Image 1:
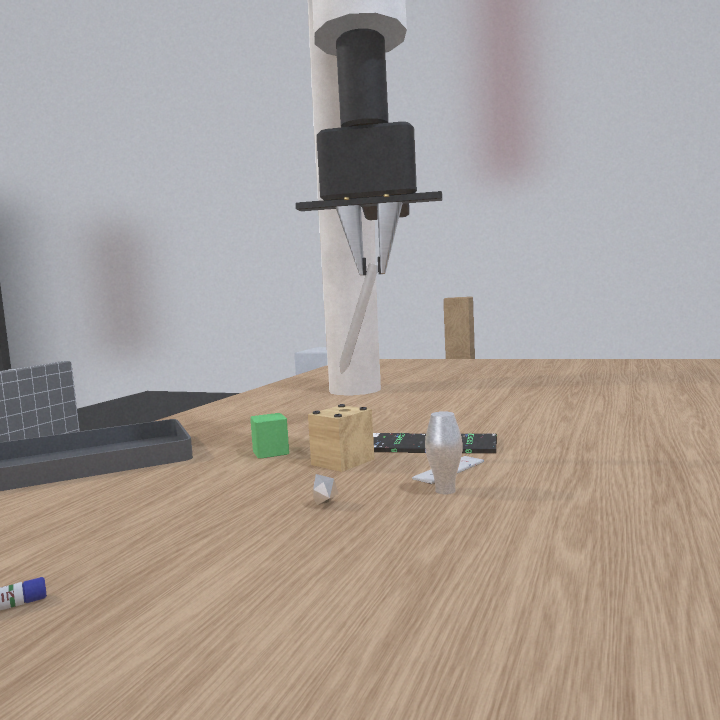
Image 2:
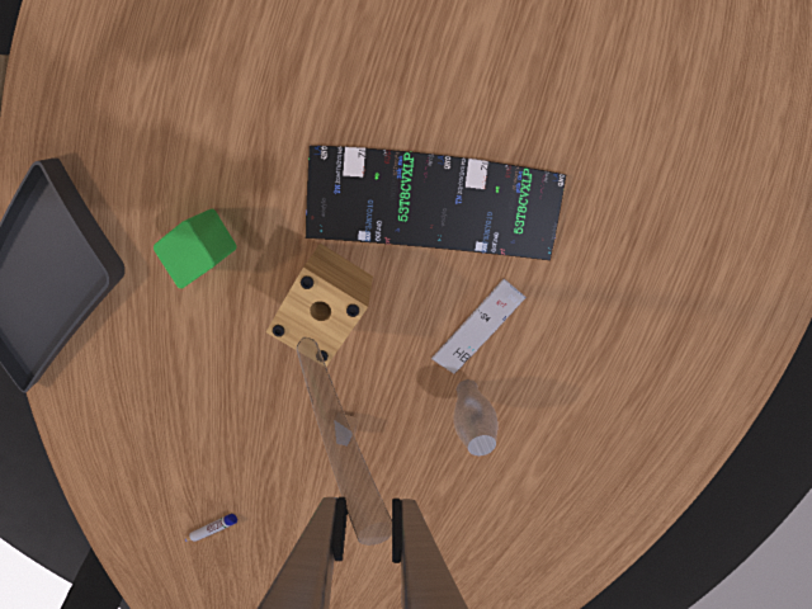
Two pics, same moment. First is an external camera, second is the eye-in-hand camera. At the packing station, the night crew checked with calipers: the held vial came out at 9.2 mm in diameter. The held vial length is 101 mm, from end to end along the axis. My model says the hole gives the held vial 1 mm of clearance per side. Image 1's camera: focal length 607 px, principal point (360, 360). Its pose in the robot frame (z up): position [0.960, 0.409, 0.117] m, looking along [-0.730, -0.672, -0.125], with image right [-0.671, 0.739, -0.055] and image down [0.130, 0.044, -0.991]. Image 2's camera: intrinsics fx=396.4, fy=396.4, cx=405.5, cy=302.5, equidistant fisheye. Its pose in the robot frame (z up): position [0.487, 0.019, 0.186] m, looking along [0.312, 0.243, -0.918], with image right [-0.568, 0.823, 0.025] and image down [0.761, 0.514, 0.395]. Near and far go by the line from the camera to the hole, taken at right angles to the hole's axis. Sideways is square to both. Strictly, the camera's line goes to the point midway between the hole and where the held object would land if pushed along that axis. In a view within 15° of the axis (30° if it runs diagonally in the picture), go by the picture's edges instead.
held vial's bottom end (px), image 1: (341, 373)
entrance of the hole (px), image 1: (344, 410)
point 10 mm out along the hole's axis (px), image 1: (344, 399)
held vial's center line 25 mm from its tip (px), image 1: (349, 346)
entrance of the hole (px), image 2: (320, 311)
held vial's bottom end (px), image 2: (304, 338)
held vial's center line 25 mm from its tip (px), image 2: (314, 369)
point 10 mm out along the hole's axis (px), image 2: (317, 319)
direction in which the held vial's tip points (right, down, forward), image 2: [-0.37, -0.37, 0.85]
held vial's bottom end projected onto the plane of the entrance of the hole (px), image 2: (317, 307)
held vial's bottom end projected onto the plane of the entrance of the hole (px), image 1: (343, 409)
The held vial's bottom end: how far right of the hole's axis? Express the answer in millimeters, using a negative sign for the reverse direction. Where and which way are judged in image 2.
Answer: -2
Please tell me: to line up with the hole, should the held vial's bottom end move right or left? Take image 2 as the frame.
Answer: right
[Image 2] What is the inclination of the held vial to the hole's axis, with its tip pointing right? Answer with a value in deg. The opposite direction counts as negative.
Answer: -18.1
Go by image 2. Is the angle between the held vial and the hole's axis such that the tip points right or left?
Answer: left
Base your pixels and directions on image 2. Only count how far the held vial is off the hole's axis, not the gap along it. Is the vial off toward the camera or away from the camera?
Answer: toward the camera
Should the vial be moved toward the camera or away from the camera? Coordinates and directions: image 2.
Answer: away from the camera
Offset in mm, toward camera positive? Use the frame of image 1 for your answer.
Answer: -2 mm
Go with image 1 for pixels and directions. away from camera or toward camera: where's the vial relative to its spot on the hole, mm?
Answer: away from camera, 2 mm
